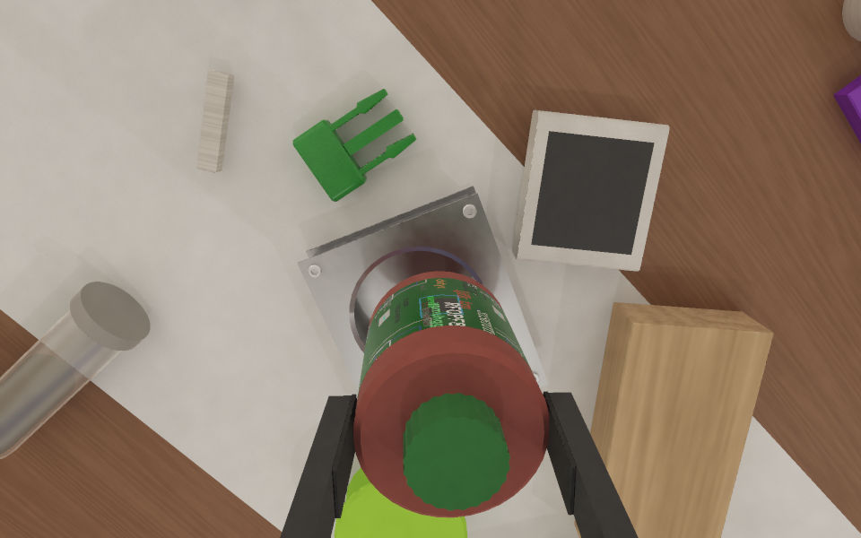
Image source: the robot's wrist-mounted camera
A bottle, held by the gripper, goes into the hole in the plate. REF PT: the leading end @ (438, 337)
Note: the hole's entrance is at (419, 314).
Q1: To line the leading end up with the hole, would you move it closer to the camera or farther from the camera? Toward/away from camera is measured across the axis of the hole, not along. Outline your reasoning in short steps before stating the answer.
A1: Leading end at (438, 337), hole at (419, 314)
Gap along the axis ≈ 29.1 mm
Pushed straight in, it lands at (436, 310)
Its miss has a component of 4.2 px closer to the camera
Scale that way ≈ 2.24 px/mm
Offset = 4.2 / 2.24 = 1.9 mm
=> farther
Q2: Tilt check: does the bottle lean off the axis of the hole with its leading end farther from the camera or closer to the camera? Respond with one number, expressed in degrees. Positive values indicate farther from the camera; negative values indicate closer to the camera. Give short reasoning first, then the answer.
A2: If it were straight, the bottle would be seen about 23° from end-on
It's seen about 22° from end-on
Its back end leans 23 - 22 = 1° closer to the camera, so its leading end points farther from the camera
=> +1
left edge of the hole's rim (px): (354, 316)
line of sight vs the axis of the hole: 20 degrees
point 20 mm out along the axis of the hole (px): (419, 332)
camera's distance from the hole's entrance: 25.4 cm
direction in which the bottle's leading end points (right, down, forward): [-0.05, -0.27, 0.96]
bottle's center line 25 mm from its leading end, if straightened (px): (440, 365)
